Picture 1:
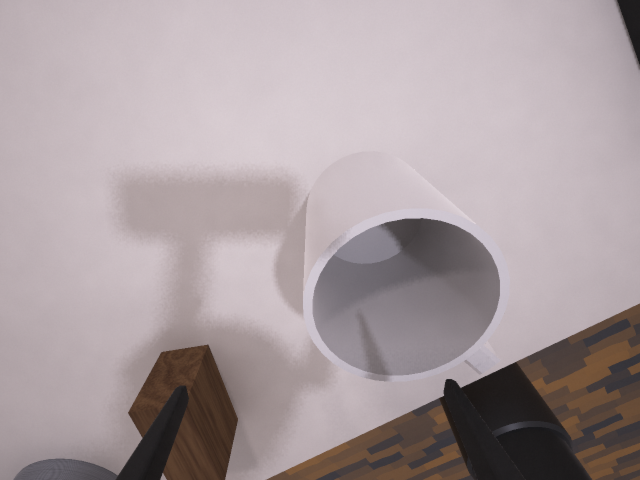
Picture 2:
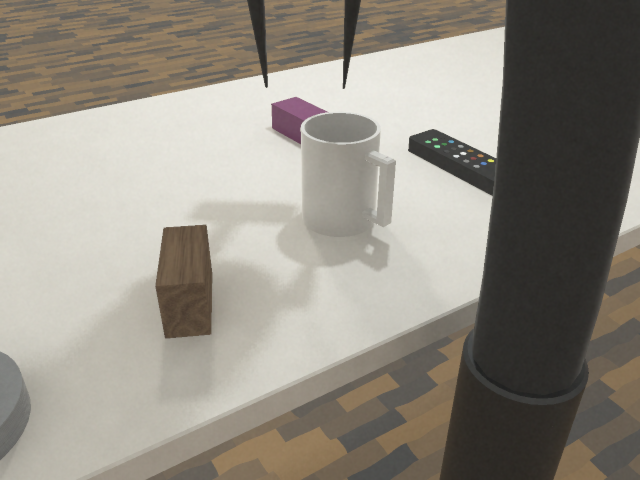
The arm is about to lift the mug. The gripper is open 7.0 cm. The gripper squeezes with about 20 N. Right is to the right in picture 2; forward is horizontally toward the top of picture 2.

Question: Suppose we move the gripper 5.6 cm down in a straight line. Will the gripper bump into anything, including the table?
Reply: No.
